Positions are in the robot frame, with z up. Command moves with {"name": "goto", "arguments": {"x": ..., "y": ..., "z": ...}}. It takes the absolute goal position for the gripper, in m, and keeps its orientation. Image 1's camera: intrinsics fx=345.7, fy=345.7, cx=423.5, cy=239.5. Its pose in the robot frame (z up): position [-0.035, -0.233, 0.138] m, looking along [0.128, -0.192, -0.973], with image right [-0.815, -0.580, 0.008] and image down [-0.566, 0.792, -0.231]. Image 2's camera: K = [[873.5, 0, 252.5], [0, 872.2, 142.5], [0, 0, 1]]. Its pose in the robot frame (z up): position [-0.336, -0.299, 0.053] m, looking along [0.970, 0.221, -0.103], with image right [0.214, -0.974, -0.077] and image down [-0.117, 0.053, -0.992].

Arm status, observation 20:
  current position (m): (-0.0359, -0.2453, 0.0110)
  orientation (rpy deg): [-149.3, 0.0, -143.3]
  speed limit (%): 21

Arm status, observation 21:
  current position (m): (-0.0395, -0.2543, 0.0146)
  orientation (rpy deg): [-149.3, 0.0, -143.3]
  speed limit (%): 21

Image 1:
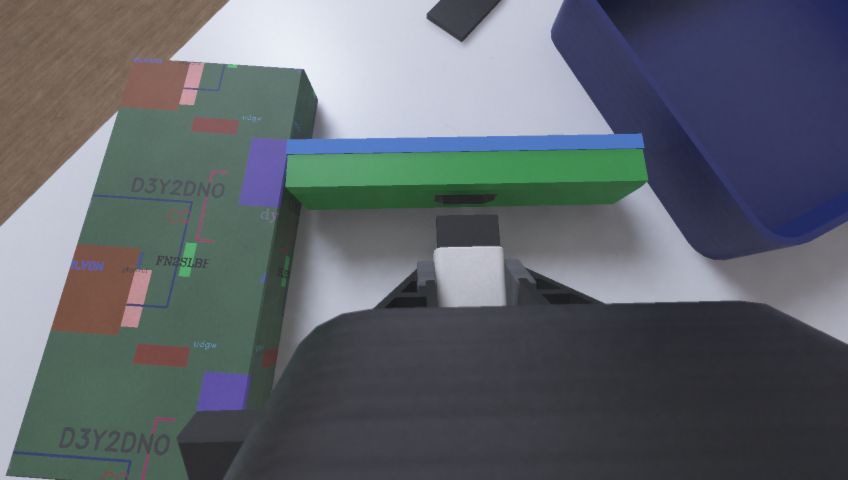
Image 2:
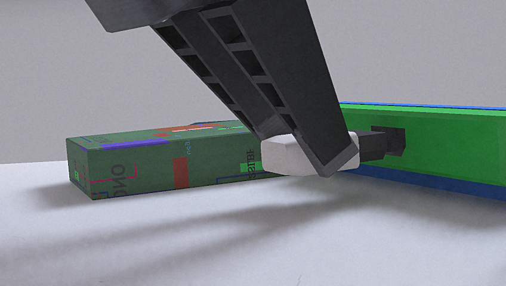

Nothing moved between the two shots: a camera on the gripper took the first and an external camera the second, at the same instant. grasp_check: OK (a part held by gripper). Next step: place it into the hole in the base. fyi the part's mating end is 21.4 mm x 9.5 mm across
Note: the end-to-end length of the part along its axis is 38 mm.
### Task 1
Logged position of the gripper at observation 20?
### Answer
(-0.0359, -0.2453, 0.0110)
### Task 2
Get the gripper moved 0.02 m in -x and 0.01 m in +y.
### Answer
{"name": "goto", "arguments": {"x": -0.0595, "y": -0.2443, "z": 0.0146}}
